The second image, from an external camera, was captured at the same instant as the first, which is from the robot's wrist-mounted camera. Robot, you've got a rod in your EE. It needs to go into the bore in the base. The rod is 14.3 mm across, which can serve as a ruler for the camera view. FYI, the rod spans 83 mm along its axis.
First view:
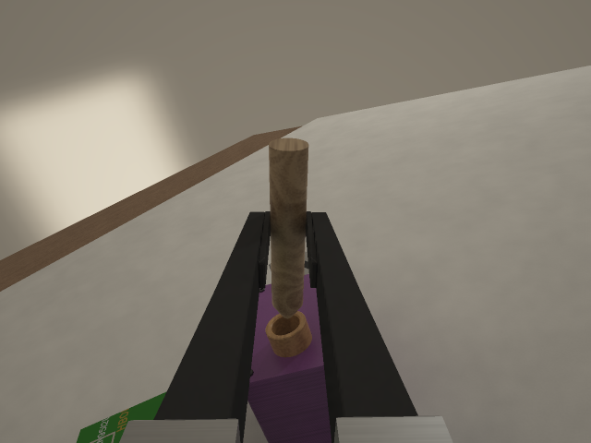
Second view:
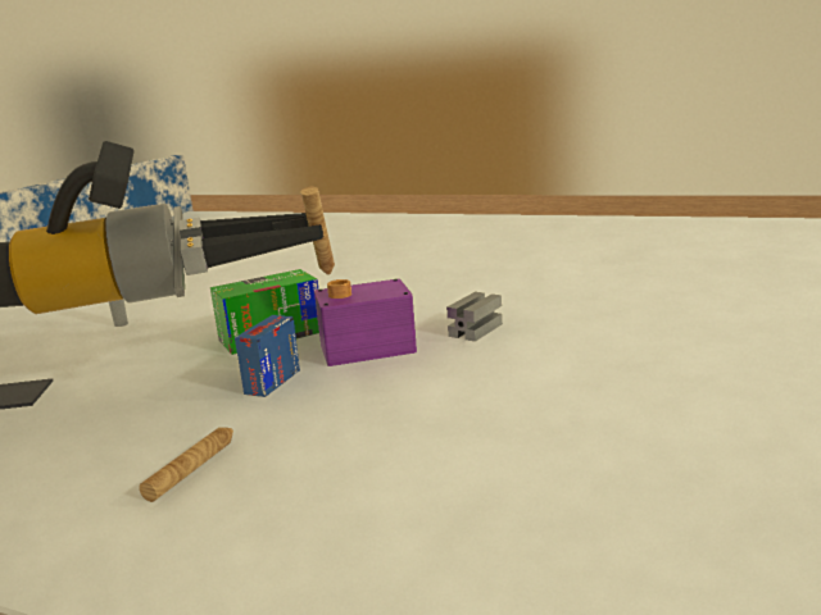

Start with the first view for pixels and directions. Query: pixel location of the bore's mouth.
(285, 323)
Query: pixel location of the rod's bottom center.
(287, 315)
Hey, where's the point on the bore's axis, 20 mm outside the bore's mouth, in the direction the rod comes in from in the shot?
(272, 291)
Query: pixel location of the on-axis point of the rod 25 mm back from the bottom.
(287, 273)
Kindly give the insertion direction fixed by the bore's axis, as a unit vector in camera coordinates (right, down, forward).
[0.29, 0.88, 0.38]
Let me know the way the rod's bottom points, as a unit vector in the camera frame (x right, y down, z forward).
[-0.02, 0.86, 0.51]
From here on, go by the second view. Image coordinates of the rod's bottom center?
(328, 273)
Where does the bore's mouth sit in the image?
(338, 282)
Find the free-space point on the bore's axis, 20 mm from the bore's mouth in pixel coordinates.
(336, 261)
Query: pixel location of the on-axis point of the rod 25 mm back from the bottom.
(323, 249)
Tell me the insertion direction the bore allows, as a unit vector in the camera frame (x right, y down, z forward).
[0.07, 0.94, 0.32]
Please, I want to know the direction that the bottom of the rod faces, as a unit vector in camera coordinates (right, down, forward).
[0.12, 0.78, 0.61]
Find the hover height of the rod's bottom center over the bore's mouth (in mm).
11
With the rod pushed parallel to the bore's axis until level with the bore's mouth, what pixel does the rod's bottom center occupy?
(329, 285)
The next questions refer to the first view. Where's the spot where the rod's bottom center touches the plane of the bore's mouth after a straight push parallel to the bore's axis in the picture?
(294, 332)
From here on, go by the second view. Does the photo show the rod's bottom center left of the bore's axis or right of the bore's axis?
left
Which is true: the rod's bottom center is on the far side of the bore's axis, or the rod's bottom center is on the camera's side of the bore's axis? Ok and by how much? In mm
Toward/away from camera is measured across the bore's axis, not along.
6 mm to the camera's side
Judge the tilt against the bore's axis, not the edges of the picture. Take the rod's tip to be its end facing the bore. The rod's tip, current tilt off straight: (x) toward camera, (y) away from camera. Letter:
y
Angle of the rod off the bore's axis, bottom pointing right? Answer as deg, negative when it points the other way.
5
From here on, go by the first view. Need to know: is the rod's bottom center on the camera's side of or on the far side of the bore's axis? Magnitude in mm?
9 mm to the camera's side
